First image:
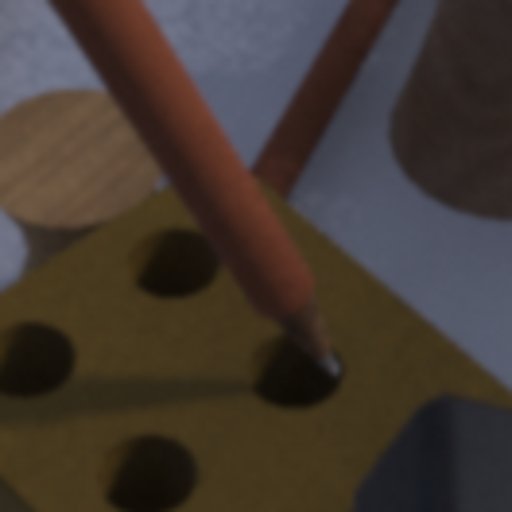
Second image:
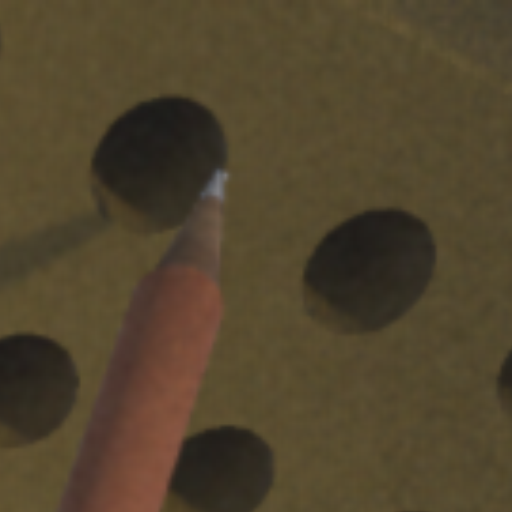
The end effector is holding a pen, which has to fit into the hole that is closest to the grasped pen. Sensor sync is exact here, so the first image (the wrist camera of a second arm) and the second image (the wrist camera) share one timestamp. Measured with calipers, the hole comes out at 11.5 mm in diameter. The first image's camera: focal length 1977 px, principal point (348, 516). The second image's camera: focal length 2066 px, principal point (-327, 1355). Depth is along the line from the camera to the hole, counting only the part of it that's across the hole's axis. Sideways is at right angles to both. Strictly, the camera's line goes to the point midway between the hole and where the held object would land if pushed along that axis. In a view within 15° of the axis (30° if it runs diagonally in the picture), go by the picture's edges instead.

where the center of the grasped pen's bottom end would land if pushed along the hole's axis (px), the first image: (334, 382)
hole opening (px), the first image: (295, 370)
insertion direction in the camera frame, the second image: [0.00, -0.84, 0.55]

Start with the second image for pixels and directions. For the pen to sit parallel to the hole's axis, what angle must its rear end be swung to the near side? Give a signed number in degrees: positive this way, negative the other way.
1
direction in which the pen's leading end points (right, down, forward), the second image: [0.32, -0.87, 0.37]
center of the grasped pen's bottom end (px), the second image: (220, 174)
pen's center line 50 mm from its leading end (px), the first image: (151, 87)
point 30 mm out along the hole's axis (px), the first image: (291, 196)

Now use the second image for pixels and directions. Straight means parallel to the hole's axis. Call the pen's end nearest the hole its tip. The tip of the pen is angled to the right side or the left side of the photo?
It is angled to the right side.

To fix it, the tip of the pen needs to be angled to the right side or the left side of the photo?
It needs to be angled to the left side.
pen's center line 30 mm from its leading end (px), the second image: (137, 424)
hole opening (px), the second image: (157, 167)

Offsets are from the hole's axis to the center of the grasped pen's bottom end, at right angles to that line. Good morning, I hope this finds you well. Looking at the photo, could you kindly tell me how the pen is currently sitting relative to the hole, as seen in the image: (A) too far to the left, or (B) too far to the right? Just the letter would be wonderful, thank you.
B

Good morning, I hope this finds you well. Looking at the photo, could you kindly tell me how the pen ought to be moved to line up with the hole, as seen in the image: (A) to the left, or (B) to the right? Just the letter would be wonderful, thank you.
A
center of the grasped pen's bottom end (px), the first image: (334, 372)
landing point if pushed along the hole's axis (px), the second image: (217, 163)

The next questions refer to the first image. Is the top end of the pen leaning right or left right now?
Left
